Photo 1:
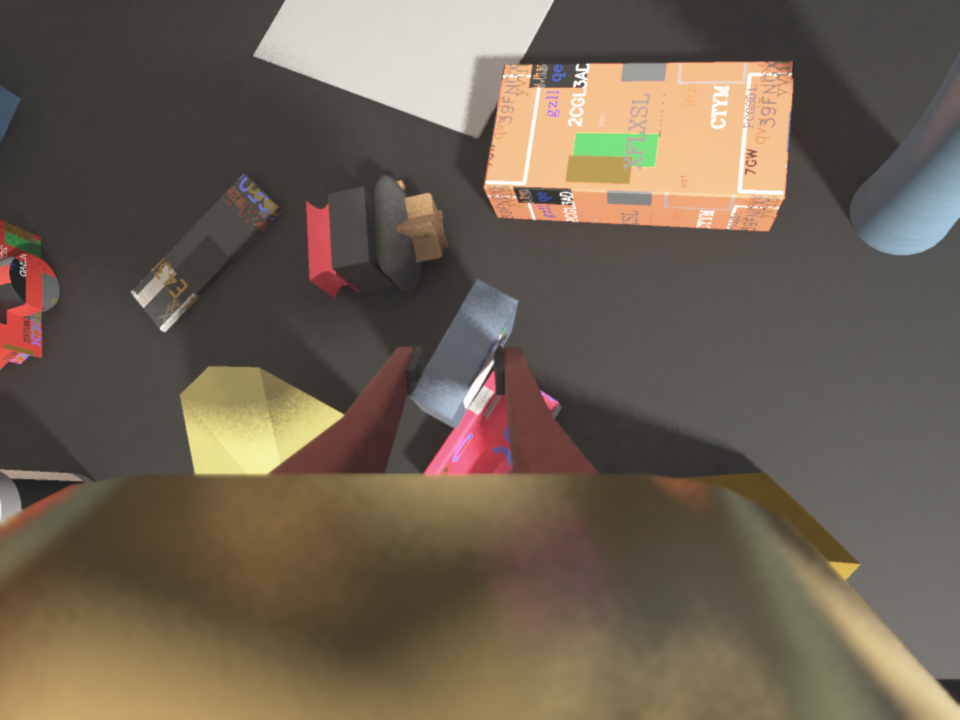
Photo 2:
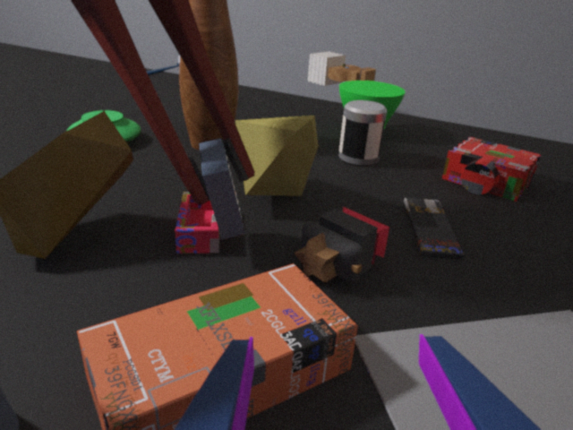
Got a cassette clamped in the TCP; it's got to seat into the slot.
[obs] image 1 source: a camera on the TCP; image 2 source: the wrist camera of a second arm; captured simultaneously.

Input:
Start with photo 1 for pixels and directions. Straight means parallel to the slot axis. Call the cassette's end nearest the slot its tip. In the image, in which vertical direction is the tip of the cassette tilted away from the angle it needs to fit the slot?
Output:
Up
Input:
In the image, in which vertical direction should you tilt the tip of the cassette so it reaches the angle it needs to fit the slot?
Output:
Down
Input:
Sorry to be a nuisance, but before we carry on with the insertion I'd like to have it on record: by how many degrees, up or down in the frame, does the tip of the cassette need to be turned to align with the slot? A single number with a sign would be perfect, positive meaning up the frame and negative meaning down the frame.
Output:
-3°
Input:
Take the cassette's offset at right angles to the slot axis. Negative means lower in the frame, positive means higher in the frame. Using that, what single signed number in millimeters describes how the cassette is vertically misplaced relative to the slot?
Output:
+21.6 mm
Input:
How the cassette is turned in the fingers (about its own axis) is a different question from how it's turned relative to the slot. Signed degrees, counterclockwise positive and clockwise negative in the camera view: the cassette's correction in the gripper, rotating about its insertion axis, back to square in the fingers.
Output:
29°
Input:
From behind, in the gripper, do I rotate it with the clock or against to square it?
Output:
against
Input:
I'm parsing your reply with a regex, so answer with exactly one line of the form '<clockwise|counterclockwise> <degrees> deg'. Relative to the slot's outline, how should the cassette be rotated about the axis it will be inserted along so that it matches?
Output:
clockwise 6 deg
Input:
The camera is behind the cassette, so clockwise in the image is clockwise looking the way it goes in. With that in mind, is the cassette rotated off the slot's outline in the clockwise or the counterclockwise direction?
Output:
It's rotated off in the counterclockwise direction.
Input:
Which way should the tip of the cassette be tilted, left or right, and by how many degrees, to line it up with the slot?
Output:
Right, 13 degrees
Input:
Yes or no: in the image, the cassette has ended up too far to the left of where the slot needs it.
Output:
Yes
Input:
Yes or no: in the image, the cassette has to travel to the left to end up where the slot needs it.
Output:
No
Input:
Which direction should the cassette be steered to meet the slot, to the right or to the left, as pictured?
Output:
It should be steered to the right.
